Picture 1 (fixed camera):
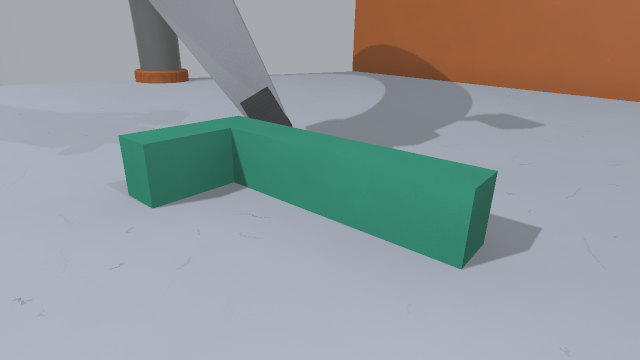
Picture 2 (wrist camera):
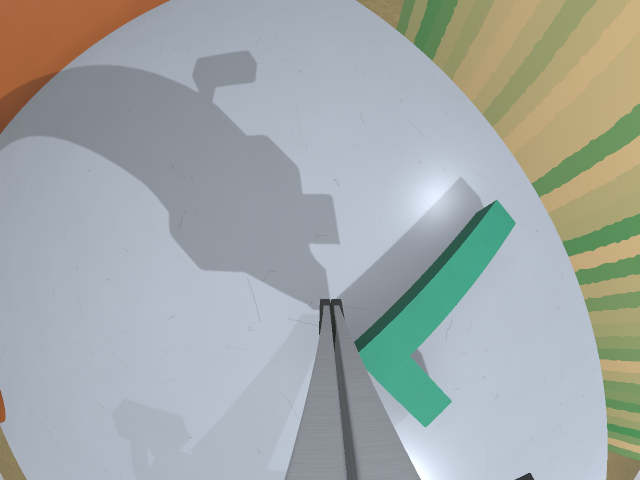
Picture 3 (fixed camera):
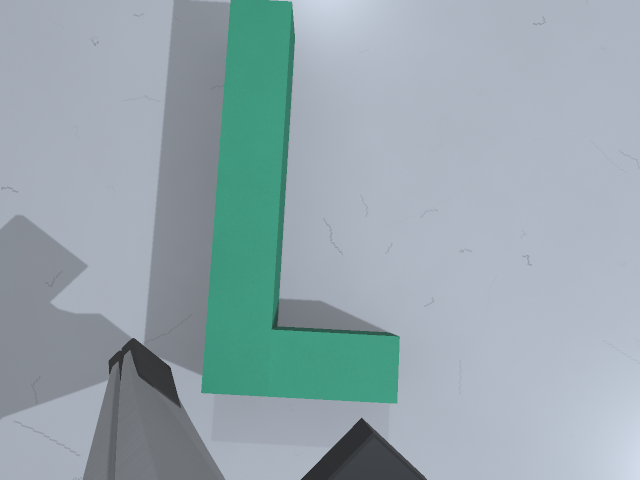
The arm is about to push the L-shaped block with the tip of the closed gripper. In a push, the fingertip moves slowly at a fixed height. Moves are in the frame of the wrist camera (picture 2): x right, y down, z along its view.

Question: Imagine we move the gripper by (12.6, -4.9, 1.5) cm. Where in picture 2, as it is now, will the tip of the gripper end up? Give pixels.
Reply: (492, 235)

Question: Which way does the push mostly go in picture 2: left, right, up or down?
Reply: right

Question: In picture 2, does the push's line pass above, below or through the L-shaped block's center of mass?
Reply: Above it

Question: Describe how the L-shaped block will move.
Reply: It slides, and turns clockwise by about 10° (seen from above).

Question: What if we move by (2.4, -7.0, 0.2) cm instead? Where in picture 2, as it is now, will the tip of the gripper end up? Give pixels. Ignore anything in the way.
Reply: (369, 199)

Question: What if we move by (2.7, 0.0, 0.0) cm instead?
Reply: (373, 312)
